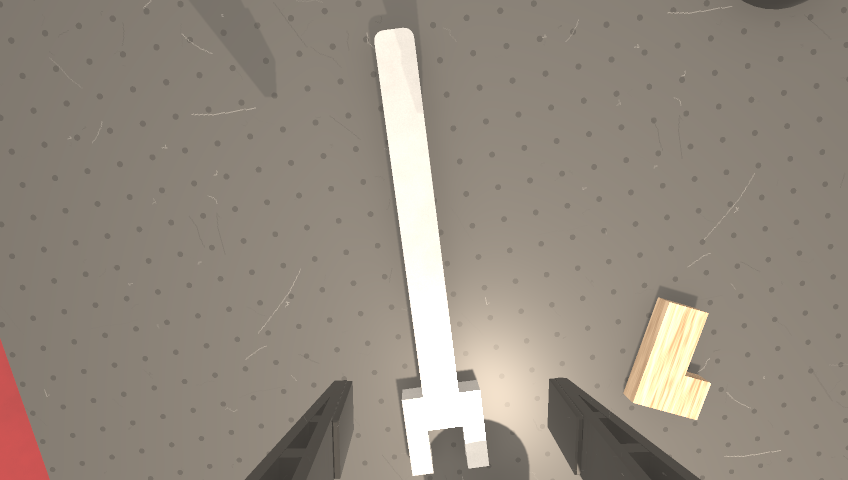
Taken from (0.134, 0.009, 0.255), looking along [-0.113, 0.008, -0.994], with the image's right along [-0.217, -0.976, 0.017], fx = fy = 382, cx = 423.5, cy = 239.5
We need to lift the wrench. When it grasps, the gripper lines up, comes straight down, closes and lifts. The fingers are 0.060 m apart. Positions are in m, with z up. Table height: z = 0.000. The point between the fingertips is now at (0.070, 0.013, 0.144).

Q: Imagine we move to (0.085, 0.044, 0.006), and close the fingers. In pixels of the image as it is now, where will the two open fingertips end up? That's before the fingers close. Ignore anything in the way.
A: (338, 280) and (428, 280)

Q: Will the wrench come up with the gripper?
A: No

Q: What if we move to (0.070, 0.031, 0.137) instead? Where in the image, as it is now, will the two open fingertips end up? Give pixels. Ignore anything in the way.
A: (304, 404) and (488, 402)

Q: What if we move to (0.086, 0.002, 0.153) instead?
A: (375, 361) and (589, 359)

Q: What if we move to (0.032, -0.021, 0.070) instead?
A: (460, 380) and (577, 378)

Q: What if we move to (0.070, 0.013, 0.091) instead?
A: (373, 339) and (507, 338)

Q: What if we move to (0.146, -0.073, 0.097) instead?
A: (535, 124) and (682, 124)

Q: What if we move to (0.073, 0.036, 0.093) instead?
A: (321, 346) and (457, 345)

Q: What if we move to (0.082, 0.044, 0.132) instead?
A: (261, 373) and (440, 370)

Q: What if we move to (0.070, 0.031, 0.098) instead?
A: (331, 355) and (471, 354)
